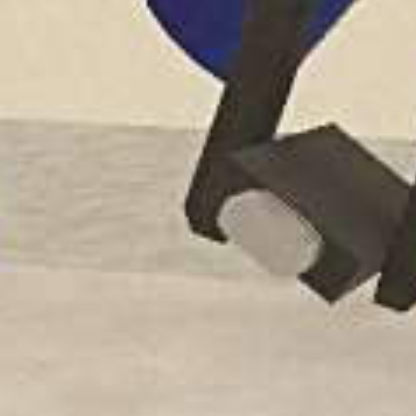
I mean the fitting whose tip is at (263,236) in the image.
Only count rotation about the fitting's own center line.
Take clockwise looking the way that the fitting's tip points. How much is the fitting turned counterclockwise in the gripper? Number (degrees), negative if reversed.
17.9
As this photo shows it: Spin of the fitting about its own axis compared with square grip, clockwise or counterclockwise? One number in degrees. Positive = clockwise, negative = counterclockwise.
17.9
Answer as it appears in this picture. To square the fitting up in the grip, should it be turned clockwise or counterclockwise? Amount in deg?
counterclockwise, 17.9 degrees
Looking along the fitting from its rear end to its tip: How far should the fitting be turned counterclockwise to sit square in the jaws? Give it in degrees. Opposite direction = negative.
-17.9
